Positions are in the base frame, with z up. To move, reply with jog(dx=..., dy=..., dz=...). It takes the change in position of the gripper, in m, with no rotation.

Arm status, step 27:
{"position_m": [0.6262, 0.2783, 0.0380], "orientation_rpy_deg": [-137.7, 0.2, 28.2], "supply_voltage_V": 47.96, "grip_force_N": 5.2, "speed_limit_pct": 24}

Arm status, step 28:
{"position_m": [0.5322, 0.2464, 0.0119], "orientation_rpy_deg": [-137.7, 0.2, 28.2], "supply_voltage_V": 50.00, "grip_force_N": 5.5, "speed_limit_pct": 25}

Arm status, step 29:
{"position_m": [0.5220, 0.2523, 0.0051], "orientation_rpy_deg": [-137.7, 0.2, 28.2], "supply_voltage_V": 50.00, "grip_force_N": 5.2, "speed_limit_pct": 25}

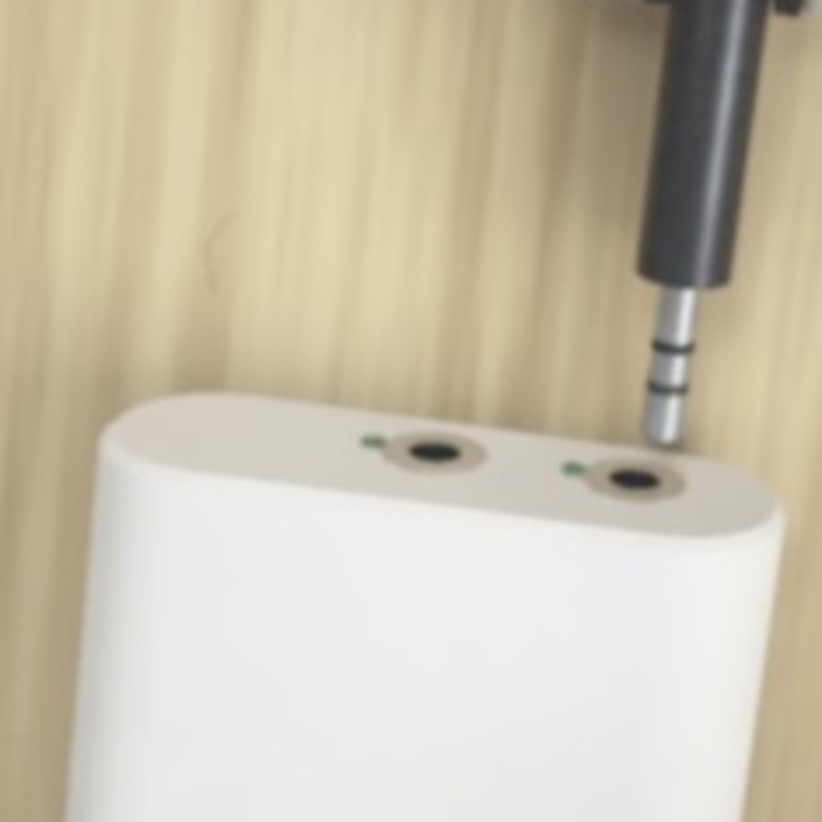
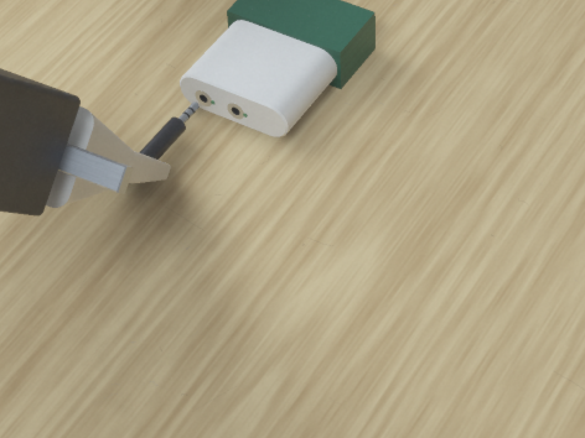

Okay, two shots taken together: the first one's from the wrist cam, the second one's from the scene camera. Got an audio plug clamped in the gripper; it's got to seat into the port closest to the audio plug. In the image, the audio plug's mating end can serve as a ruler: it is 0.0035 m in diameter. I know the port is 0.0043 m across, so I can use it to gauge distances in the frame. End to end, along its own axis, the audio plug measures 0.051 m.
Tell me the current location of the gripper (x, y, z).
[0.5220, 0.2523, 0.0051]
